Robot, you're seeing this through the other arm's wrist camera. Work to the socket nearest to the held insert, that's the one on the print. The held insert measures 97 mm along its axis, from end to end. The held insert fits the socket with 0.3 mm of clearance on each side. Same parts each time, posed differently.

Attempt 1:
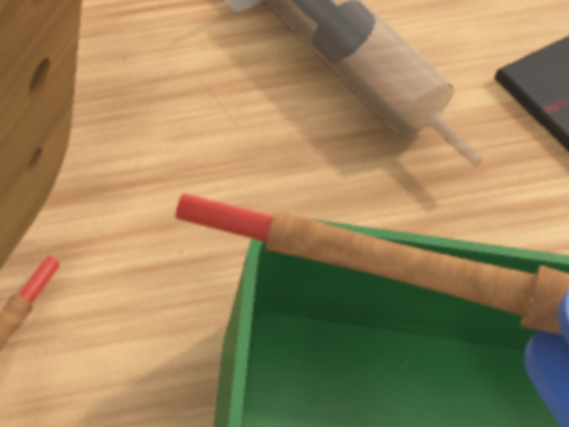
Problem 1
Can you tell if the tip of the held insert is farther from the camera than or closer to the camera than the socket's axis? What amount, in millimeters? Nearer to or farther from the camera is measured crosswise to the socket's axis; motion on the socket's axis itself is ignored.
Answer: Farther, 0.8 mm

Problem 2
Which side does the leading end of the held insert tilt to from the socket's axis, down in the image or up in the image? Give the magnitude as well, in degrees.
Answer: Down, 9 degrees
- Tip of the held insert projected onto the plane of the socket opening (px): (43, 145)
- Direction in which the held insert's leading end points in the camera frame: [-0.91, -0.28, 0.30]
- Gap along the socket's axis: 24.3 mm

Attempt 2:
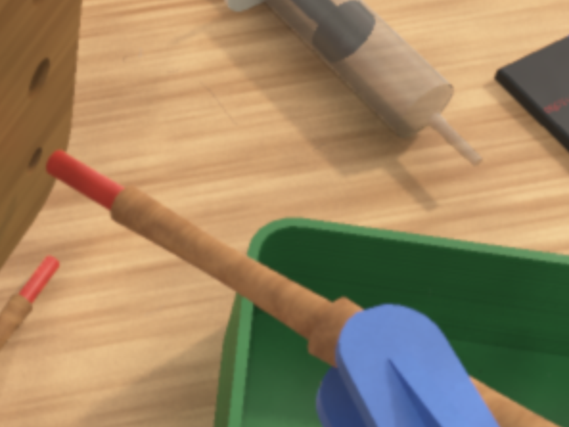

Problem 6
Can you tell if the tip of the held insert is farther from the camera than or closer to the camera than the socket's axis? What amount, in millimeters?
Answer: Closer, 0.8 mm

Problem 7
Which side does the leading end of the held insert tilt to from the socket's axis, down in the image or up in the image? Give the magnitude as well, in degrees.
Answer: Up, 6 degrees
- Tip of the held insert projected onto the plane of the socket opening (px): (36, 153)
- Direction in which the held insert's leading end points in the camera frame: [-0.68, -0.50, 0.54]
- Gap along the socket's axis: 3.3 mm
